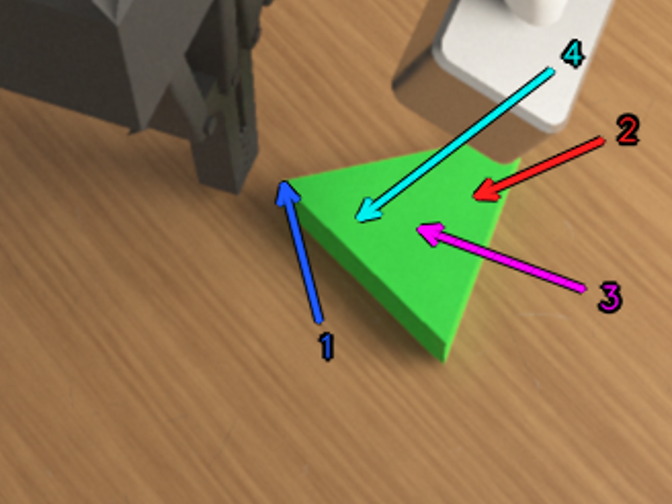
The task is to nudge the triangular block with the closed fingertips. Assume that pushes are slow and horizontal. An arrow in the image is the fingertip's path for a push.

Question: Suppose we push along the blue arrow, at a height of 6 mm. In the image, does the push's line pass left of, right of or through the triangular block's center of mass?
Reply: Left of it

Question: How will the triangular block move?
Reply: It slides, and turns clockwise by about 15° (seen from above).
